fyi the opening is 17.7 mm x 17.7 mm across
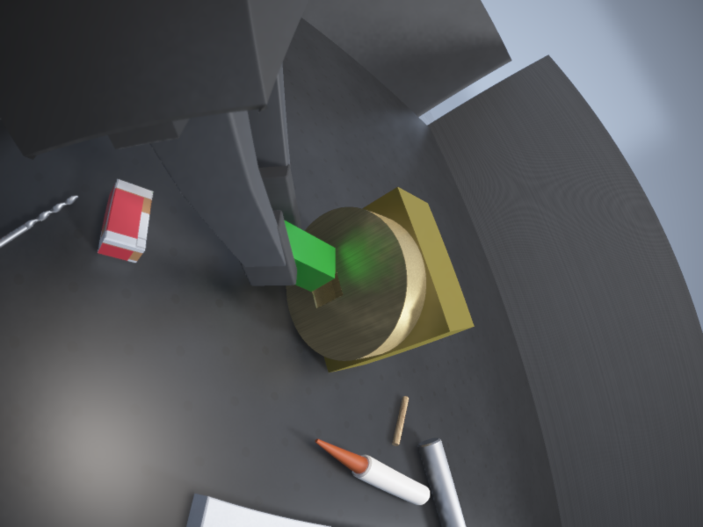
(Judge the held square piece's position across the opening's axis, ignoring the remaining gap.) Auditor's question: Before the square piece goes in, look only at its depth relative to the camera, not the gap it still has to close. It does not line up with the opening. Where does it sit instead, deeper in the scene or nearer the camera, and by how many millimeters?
Nearer the camera, 1.9 mm
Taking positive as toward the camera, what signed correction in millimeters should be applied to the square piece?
-1.9 mm
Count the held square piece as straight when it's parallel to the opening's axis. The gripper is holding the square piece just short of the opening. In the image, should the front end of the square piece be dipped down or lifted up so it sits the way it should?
up
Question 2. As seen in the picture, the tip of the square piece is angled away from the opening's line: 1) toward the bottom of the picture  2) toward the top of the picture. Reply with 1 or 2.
1
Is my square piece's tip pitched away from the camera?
No.
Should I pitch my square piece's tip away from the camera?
Yes.
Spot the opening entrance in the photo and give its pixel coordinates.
(324, 284)
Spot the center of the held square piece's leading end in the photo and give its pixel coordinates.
(323, 270)
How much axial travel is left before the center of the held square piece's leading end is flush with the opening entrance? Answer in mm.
4.0 mm
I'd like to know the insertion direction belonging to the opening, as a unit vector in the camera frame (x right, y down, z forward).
[0.59, 0.08, 0.80]
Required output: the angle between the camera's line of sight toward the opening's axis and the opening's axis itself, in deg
42
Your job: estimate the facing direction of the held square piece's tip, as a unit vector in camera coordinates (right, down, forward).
[0.71, 0.37, 0.60]
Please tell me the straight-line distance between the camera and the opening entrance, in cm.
17.8 cm
